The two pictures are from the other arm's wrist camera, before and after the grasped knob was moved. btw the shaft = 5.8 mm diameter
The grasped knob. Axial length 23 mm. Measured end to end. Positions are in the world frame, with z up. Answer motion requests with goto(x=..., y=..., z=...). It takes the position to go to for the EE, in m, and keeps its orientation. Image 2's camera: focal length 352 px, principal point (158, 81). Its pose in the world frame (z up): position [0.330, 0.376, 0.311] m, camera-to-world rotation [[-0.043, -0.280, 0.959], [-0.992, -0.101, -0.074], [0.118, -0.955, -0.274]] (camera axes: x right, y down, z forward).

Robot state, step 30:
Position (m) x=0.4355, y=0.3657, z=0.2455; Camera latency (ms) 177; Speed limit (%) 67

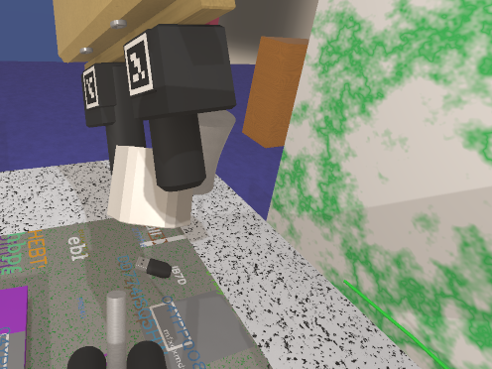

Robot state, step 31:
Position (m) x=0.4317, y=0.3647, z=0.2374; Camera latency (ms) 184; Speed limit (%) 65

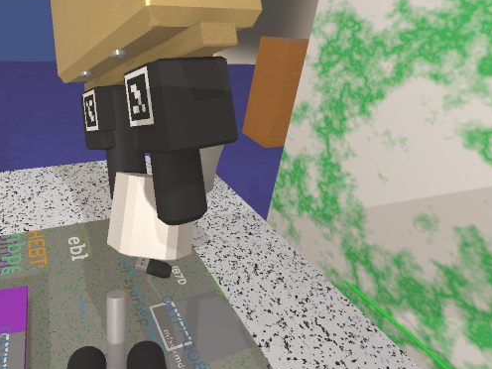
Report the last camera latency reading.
184 ms
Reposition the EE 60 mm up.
goto(x=0.4317, y=0.3647, z=0.2974)
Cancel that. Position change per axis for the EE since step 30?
x=-0.0038, y=-0.0010, z=-0.0081
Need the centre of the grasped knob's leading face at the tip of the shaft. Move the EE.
goto(x=0.4218, y=0.3740, z=0.2282)
